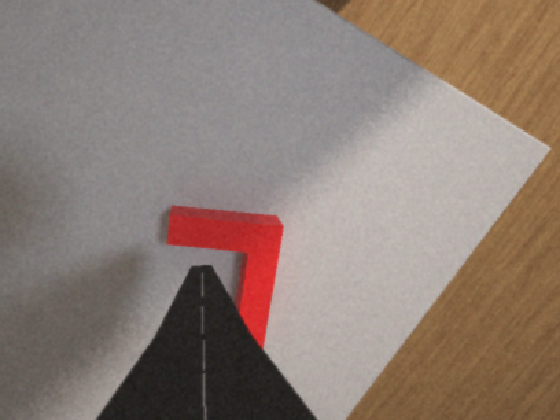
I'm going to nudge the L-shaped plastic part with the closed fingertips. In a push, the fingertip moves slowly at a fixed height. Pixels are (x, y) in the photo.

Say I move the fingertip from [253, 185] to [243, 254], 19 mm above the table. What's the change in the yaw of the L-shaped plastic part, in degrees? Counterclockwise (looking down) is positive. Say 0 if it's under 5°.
0
